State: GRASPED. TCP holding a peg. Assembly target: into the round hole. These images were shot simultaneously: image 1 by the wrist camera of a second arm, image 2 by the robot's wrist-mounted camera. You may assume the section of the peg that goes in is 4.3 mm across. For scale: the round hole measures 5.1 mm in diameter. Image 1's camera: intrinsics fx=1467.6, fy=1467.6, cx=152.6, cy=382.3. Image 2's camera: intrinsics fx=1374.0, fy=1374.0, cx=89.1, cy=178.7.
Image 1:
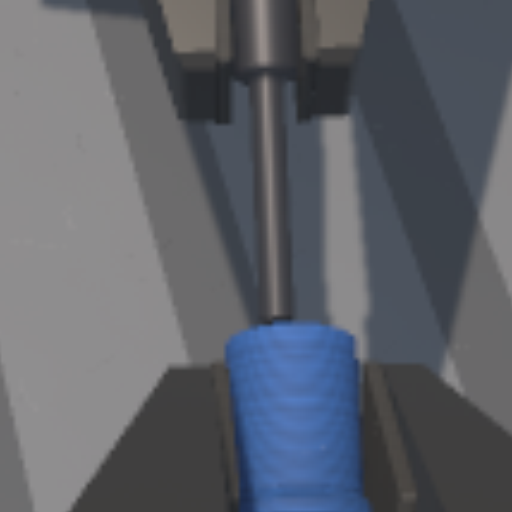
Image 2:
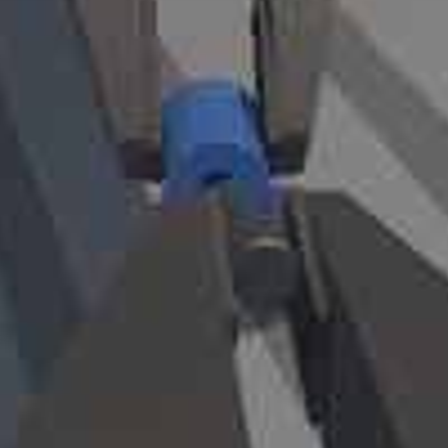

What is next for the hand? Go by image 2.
Tilt the peg's rear end 3° to the left and 11° away from the viewer, pivoting on its tip. Move the peg 1.6 mm to the left. Then guide it straight in.
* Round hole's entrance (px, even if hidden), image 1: (290, 342)
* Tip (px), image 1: (277, 322)
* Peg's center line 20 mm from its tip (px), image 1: (269, 158)
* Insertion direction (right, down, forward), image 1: [0.00, 0.96, -0.27]
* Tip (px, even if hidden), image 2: (228, 192)
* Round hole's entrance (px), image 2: (217, 187)
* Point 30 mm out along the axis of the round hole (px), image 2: (230, 280)
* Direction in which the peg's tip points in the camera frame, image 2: [0.01, -0.19, 0.98]
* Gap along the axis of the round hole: 2.4 mm
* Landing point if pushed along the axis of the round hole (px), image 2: (227, 185)
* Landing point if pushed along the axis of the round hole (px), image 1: (277, 341)

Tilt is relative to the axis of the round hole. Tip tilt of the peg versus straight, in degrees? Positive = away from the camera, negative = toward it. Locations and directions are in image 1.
+12°

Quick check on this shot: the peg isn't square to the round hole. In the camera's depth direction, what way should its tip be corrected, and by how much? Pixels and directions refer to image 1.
Toward the camera, 12°
